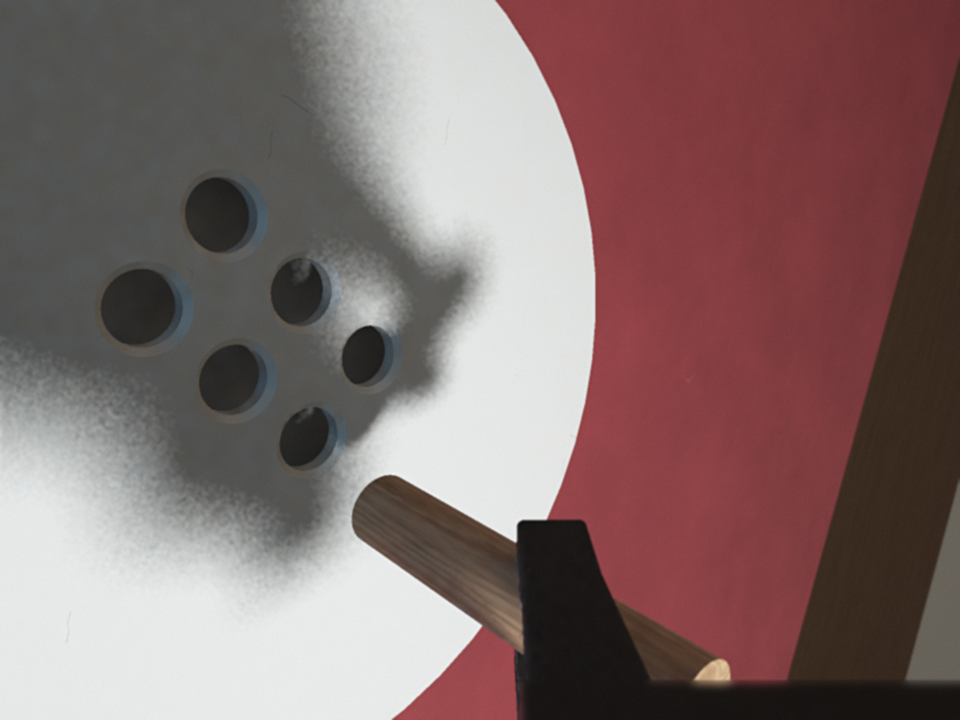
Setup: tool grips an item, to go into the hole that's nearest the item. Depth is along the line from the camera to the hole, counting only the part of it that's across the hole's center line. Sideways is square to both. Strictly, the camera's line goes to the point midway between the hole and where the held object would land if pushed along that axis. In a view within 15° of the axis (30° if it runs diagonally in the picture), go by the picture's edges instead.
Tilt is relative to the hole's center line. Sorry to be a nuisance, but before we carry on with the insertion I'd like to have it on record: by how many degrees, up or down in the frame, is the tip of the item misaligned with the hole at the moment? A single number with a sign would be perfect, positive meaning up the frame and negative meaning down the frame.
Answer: +3°

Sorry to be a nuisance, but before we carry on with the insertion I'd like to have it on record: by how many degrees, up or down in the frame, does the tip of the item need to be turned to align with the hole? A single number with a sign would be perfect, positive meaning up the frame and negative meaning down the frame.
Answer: -3°

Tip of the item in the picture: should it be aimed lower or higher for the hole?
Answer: lower

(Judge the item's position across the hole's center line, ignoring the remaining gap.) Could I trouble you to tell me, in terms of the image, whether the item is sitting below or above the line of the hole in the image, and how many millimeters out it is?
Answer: Below, 6.8 mm

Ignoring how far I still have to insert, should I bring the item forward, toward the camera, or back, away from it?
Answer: I should bring it forward.

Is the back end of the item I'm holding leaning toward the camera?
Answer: No.
